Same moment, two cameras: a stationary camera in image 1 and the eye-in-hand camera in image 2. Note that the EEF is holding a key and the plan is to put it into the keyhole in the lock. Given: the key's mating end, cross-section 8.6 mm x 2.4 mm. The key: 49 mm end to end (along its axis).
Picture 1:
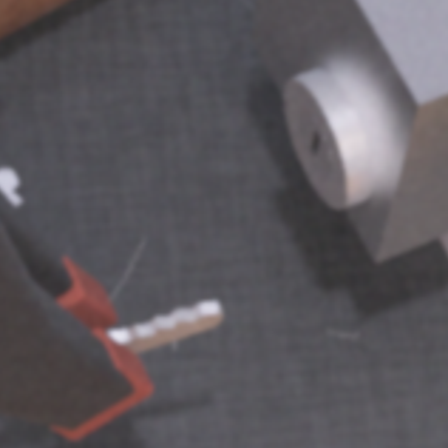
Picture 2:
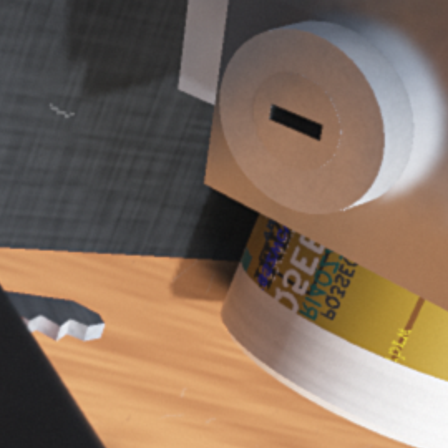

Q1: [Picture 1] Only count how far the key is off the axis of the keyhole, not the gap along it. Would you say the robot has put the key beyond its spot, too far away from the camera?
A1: No

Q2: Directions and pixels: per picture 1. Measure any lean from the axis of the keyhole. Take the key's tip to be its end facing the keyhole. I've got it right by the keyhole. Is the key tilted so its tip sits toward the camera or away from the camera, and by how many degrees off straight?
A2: Tip toward the camera, 27.4°

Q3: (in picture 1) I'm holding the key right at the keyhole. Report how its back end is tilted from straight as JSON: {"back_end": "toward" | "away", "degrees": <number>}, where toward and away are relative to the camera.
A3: {"back_end": "away", "degrees": 27.4}

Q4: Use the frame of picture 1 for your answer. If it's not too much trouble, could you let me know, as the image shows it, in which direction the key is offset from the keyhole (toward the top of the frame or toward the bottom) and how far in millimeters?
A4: Toward the bottom of the frame, 23.0 mm

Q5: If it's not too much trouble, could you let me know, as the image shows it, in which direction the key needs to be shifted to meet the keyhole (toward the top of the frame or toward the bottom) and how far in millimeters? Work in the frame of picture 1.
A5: Toward the top of the frame, 23.0 mm

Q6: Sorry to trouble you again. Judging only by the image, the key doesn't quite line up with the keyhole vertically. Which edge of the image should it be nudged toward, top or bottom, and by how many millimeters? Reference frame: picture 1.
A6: Top, 23.0 mm
